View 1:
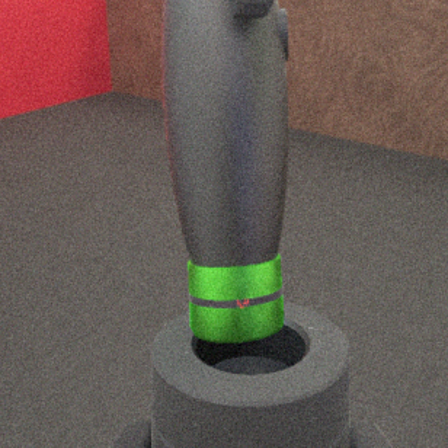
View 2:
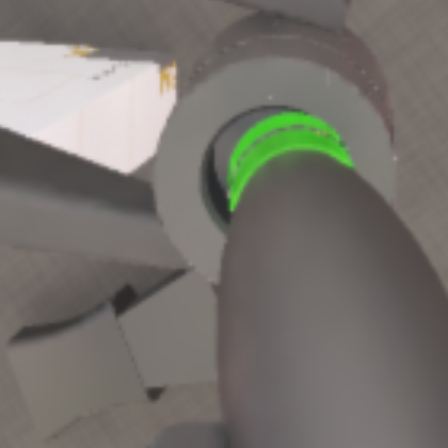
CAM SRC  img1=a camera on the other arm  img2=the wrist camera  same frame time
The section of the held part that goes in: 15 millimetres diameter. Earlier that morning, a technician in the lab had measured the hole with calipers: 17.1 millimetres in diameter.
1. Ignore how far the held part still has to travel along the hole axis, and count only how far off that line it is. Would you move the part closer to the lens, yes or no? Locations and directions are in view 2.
No
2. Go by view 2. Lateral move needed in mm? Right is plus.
-1.6 mm
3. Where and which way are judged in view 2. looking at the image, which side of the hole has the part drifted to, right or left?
right
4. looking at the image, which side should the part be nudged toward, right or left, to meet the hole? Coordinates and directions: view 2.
left
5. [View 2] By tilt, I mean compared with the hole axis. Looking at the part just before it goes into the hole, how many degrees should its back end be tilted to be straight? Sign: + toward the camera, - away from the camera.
-1.8°
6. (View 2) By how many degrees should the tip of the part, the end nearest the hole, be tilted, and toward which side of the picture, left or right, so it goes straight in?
10.0° to the right
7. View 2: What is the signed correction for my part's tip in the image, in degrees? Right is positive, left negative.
10.0°
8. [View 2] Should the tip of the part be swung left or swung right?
It should be swung right.
